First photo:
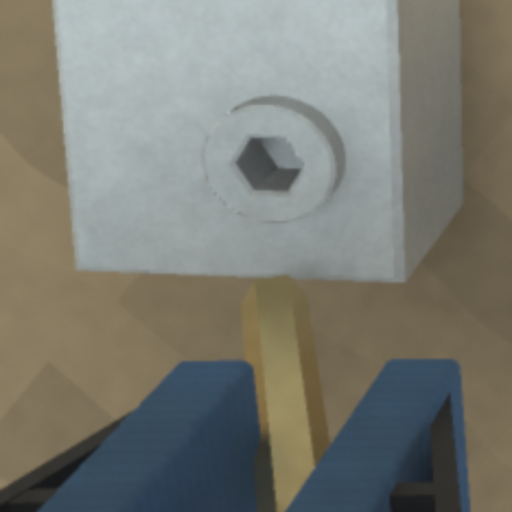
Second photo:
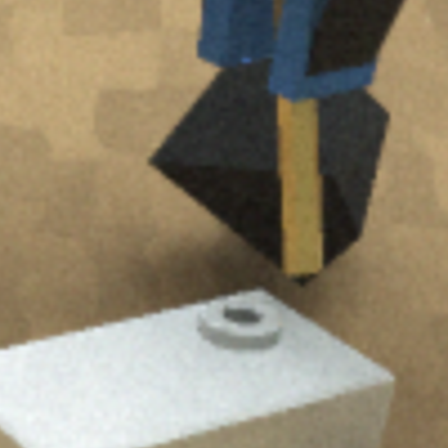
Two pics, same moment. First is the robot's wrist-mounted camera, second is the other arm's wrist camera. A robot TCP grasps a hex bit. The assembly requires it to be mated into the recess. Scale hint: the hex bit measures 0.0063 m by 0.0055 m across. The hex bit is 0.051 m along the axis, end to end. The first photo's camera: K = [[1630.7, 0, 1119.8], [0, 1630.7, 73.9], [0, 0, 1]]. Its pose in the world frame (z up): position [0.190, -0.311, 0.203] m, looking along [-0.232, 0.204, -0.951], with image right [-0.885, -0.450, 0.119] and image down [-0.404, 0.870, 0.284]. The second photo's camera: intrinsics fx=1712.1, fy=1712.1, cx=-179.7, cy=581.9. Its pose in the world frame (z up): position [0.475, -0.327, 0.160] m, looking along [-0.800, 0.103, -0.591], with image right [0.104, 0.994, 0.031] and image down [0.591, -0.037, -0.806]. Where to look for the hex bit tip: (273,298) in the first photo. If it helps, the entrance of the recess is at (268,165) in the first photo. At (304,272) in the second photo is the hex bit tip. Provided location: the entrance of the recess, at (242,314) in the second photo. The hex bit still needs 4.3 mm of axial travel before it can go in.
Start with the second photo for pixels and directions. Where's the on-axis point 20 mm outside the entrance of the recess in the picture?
(264,202)
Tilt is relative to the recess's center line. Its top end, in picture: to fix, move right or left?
right
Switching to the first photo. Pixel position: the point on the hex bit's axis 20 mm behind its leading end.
(284,385)
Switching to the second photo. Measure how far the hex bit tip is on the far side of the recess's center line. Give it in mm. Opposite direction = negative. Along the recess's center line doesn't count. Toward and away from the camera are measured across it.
10.5
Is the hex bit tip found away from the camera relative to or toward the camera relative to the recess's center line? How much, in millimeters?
10.5 mm away
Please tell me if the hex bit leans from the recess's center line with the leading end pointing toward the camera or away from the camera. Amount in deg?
17° toward
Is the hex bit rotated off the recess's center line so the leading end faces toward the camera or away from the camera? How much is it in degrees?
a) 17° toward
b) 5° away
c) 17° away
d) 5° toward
a
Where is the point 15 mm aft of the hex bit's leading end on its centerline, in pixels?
(300,182)
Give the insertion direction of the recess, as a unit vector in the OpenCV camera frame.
[-0.03, 0.81, 0.59]
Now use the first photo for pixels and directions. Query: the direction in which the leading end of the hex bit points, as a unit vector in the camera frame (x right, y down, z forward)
[-0.48, -0.31, 0.82]
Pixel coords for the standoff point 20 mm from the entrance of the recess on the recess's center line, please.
(188,236)
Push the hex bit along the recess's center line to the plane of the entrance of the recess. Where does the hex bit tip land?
(288,282)
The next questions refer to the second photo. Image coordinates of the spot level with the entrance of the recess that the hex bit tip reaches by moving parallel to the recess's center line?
(299,295)
